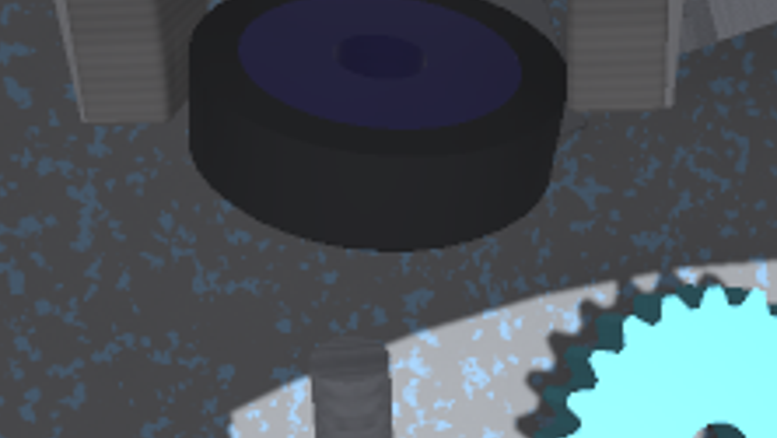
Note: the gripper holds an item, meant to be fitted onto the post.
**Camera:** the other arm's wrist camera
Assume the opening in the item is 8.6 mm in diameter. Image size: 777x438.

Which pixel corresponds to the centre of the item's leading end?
(370, 151)

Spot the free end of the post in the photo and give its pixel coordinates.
(349, 359)

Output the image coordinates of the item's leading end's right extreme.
(548, 162)

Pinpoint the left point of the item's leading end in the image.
(189, 140)

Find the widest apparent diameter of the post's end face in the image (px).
81

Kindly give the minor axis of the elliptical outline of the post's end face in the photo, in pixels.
46

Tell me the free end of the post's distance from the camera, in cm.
14.0 cm

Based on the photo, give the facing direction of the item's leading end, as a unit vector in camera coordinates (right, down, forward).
[-0.09, 0.75, 0.65]

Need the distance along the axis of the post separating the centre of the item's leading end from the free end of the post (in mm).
21.7

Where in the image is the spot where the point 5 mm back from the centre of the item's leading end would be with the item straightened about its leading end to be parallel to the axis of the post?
(368, 103)

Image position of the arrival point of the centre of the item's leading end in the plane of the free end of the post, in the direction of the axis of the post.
(378, 339)

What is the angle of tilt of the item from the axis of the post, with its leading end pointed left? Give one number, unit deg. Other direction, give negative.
7

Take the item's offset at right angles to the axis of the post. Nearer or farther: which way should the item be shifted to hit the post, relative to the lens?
Nearer

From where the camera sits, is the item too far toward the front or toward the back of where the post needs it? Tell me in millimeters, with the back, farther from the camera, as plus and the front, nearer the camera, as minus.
+3.3 mm

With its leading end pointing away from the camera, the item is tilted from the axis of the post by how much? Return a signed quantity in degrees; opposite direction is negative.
5
